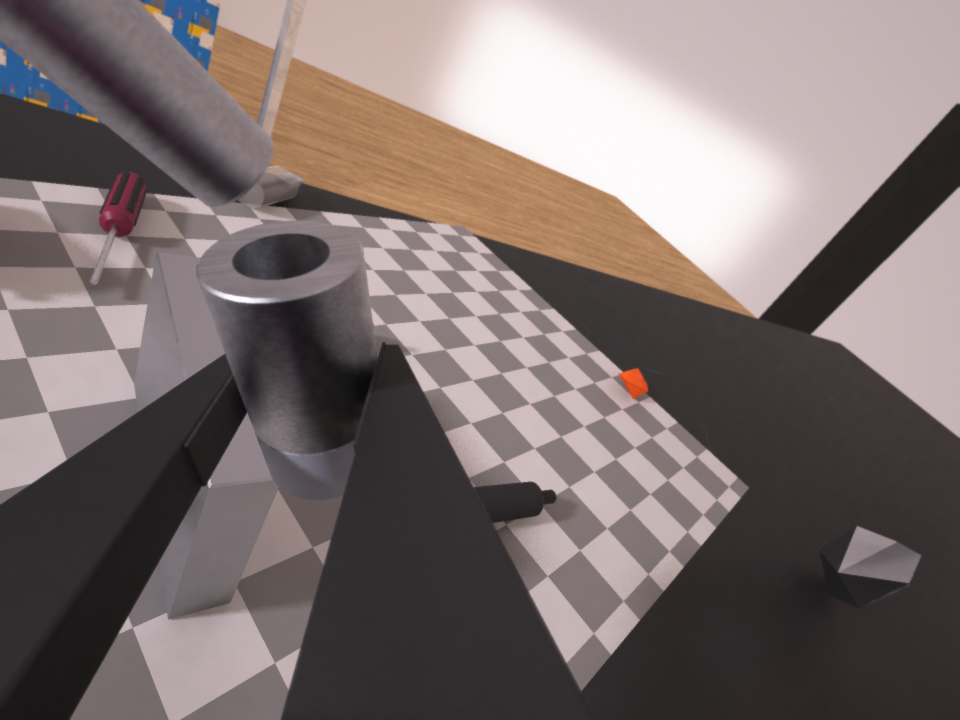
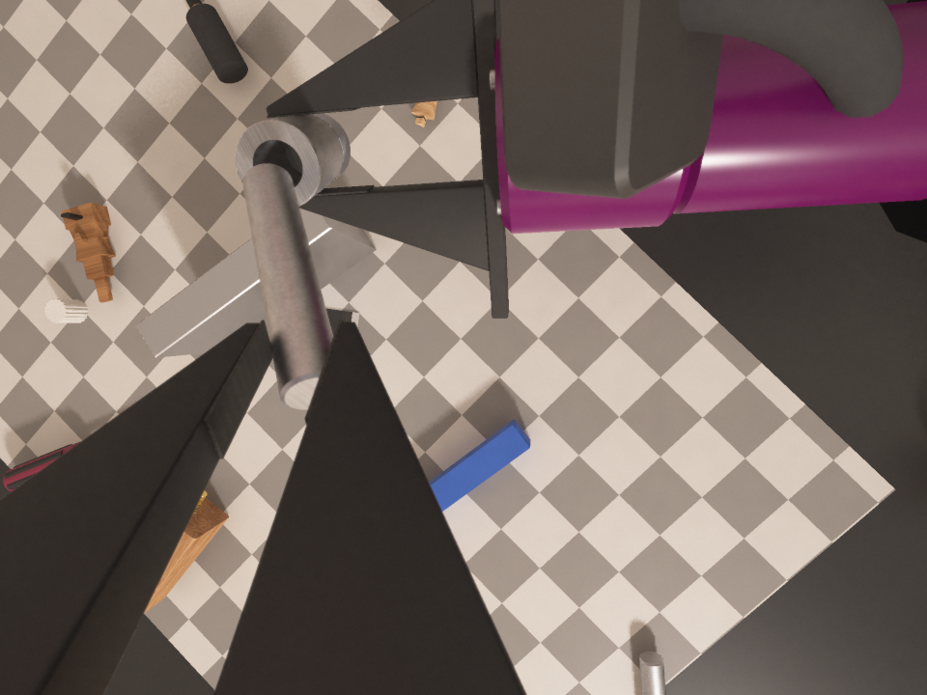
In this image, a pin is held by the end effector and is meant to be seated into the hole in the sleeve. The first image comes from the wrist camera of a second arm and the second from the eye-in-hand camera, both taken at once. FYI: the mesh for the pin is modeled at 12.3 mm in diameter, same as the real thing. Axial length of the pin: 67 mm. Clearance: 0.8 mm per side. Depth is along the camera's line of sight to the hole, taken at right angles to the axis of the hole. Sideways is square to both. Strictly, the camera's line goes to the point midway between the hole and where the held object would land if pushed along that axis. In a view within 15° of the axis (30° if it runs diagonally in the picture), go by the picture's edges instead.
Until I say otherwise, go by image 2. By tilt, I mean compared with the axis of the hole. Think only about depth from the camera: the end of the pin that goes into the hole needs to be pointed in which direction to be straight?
Toward the camera

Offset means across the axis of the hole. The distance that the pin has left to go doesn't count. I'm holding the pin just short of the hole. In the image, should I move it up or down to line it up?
up

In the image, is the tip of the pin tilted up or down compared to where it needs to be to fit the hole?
up

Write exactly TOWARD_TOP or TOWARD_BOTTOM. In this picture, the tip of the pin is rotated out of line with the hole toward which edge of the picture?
TOWARD_TOP

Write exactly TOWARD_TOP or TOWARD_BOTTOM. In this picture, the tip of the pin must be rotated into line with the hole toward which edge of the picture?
TOWARD_BOTTOM
